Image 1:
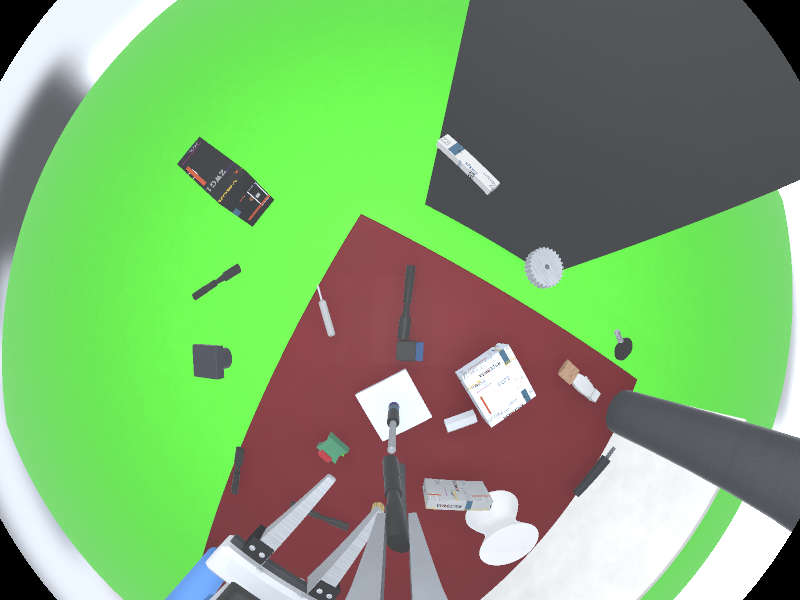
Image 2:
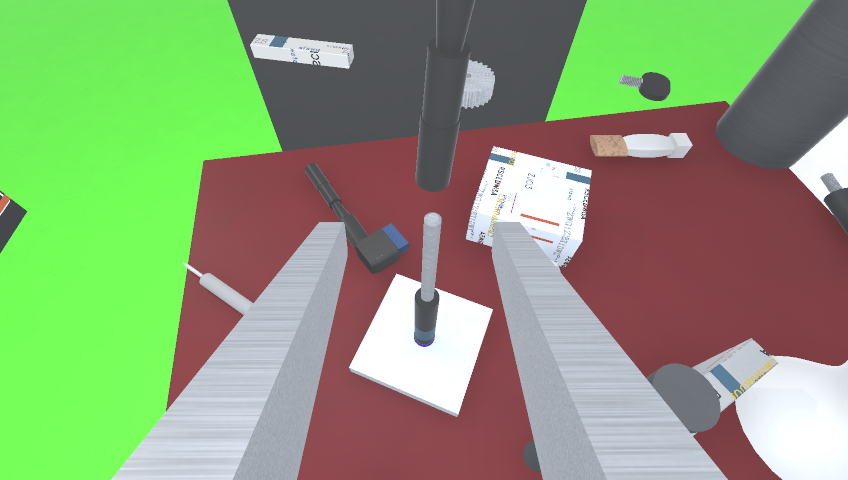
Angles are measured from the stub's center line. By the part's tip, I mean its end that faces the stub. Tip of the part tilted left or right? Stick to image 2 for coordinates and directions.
Left

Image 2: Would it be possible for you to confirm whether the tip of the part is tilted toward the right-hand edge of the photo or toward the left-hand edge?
It is tilted toward the left-hand edge.

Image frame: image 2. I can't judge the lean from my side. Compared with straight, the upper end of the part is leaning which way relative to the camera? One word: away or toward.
away

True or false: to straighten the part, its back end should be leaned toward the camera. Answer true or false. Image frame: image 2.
true

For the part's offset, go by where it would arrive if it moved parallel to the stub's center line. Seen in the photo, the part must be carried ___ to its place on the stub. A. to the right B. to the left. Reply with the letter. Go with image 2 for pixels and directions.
A
